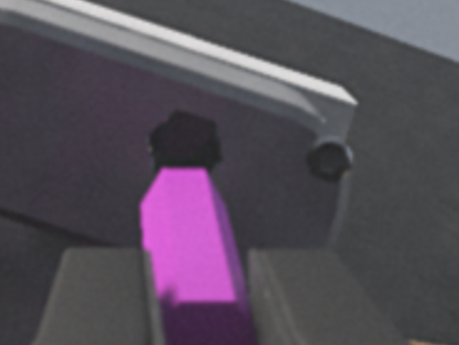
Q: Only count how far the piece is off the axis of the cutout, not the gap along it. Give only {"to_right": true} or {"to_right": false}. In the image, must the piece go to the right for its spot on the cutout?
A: {"to_right": true}
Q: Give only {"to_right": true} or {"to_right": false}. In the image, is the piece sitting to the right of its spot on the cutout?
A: {"to_right": false}
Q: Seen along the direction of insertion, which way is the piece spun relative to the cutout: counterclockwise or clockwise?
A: It's spun counterclockwise.
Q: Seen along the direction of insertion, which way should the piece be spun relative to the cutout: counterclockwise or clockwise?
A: It should be spun clockwise.
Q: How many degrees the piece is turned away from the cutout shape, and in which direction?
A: 17.9° counterclockwise
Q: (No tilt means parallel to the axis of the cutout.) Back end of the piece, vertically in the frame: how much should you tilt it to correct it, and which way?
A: 2.4°, up
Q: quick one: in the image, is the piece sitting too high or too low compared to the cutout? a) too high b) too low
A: b
